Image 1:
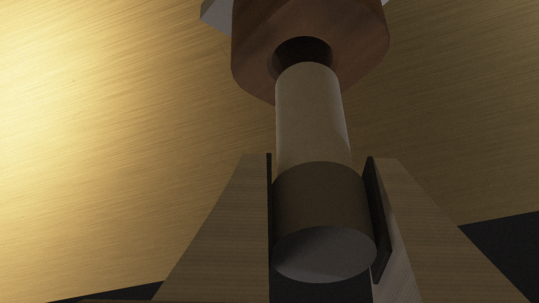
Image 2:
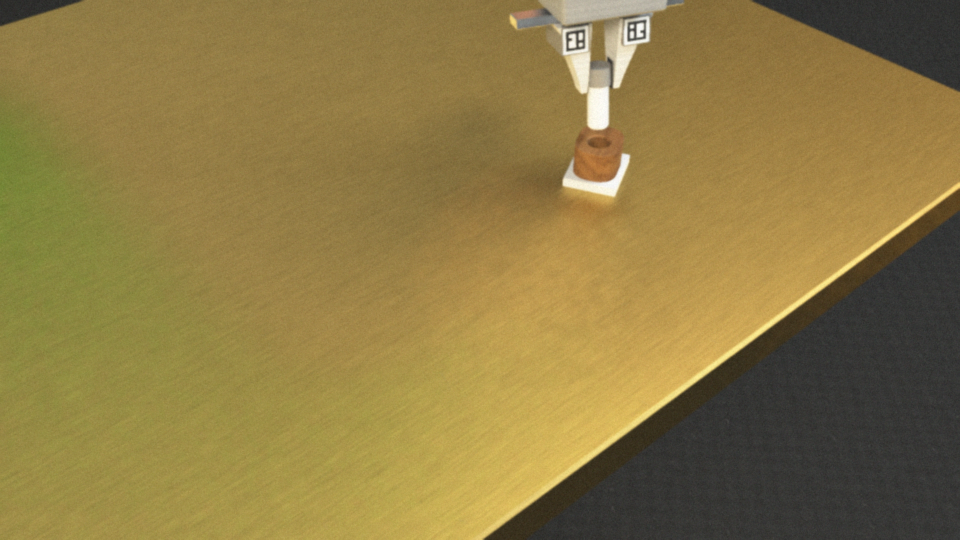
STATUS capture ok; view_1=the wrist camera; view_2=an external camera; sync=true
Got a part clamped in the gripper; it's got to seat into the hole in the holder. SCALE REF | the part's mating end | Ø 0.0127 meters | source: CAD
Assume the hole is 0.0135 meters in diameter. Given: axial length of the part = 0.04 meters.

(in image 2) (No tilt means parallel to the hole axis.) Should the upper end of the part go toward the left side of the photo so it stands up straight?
No

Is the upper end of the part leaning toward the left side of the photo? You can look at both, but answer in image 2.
Yes

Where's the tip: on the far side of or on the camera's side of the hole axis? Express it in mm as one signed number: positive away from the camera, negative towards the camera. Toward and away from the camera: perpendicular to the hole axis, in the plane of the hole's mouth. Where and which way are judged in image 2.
3

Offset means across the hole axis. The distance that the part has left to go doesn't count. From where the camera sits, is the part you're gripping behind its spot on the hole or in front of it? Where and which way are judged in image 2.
Behind

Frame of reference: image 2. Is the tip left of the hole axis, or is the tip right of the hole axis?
left

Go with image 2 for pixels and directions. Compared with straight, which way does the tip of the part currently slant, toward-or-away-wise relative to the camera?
Toward the camera

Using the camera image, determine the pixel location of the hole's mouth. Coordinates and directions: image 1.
[302, 63]

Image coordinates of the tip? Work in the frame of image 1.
[306, 85]

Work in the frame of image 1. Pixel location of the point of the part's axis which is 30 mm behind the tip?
[318, 203]

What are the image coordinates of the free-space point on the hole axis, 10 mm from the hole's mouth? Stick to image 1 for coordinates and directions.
[306, 97]

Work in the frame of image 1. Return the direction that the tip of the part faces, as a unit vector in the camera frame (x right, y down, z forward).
[-0.01, -0.72, 0.70]

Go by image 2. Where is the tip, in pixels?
[597, 125]

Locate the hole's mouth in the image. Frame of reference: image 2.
[598, 141]

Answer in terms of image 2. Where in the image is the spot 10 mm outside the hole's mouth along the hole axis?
[600, 127]

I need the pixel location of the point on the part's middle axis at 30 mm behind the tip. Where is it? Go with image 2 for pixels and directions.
[598, 80]

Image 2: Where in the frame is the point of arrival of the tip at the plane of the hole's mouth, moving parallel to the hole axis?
[596, 138]

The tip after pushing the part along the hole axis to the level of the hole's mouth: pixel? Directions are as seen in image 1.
[303, 52]
